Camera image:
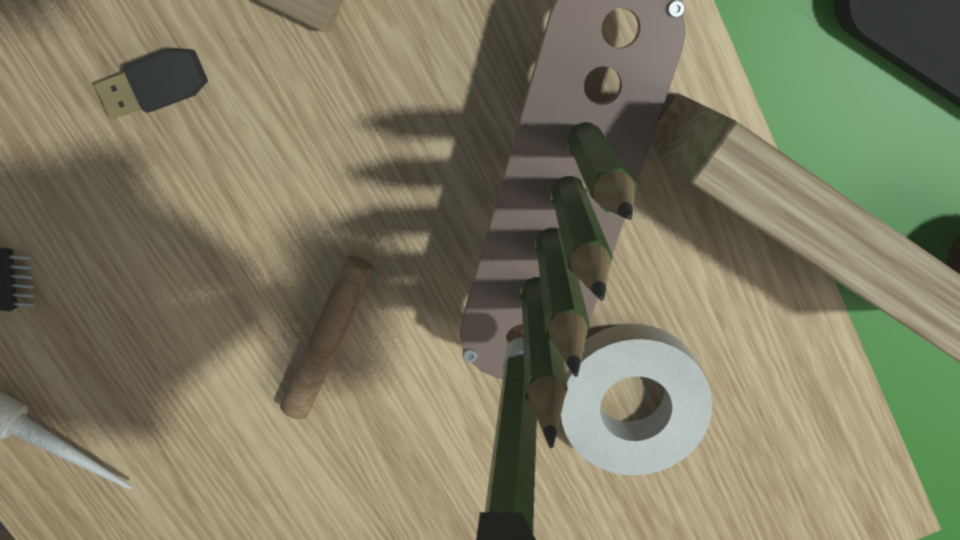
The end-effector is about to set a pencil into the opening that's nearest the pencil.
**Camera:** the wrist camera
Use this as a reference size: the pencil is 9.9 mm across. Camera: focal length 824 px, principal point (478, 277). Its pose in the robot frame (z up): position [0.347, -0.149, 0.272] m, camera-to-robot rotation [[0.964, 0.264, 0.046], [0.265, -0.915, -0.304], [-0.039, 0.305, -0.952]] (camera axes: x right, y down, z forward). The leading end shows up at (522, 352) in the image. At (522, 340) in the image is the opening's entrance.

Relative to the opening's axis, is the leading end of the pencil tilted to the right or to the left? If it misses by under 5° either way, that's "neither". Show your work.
Leading end at (522, 352)
50 mm back along its center line: (515, 434)
If it were straight, that would be at (525, 438)
The difference has a component of 9.5 px to the left
At about 4.37 px/mm, that's 9.5 / 4.37 = 2.2 mm
Its back end leans asin(2.2 / 50) = 3° that way, so its leading end points to the right
Final answer: neither

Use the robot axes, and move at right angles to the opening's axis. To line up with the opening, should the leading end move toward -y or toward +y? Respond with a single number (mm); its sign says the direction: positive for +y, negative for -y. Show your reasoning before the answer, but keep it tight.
Move to the right ≈ 0.2 mm, along [0.95, 0.31, 0.00]
Move further from the camera ≈ 4.7 mm, along [0.31, -0.95, 0.00]
y: 0.2 × 0.31 + 4.7 × -0.95 = -4.4 mm
Final answer: -4.4

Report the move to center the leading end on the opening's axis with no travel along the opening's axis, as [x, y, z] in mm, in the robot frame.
[1.6, -4.5, 0.0]

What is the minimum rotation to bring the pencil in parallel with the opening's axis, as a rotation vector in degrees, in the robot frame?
[0, 3, 0]

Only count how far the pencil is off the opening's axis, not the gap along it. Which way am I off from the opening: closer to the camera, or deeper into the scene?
Closer to the camera.

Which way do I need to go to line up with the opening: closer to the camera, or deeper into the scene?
Deeper into the scene.

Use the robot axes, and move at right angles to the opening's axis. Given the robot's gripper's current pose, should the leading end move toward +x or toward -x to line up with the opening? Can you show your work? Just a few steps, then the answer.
Move to the right ≈ 0.2 mm, along [0.95, 0.31, 0.00]
Move further from the camera ≈ 4.7 mm, along [0.31, -0.95, 0.00]
x: 0.2 × 0.95 + 4.7 × 0.31 = 1.6 mm
Final answer: +x

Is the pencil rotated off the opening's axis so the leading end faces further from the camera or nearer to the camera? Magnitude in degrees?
1° further

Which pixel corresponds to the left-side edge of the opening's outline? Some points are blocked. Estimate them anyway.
(505, 341)

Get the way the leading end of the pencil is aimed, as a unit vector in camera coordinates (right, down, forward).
[0.08, -0.29, 0.95]

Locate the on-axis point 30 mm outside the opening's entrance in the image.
(523, 381)

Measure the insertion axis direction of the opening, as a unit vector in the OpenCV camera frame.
[0.04, -0.31, 0.95]

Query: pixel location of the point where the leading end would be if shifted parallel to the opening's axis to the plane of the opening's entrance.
(521, 326)
